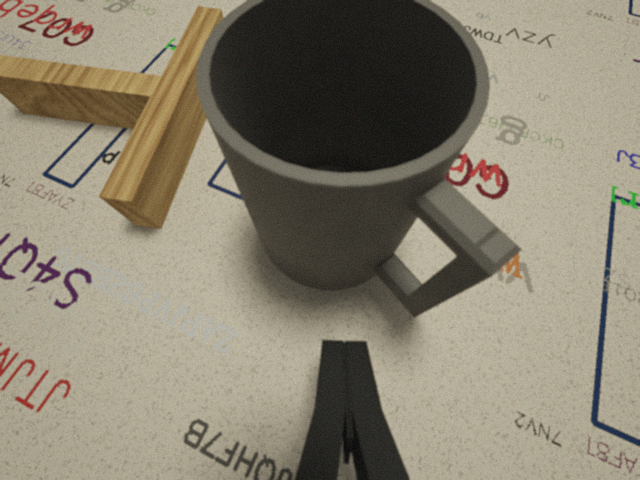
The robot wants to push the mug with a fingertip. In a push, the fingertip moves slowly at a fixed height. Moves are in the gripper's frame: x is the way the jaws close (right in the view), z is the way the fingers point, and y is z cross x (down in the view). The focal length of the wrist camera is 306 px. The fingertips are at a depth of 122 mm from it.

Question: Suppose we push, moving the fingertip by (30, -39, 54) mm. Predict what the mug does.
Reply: It slides, and turns counterclockwise by about 35° (seen from above).

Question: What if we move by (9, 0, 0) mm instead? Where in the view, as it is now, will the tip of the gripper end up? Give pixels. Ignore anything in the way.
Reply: (365, 355)

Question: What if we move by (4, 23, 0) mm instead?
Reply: (350, 388)

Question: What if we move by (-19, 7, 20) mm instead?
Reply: (300, 327)

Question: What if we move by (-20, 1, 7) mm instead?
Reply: (294, 339)
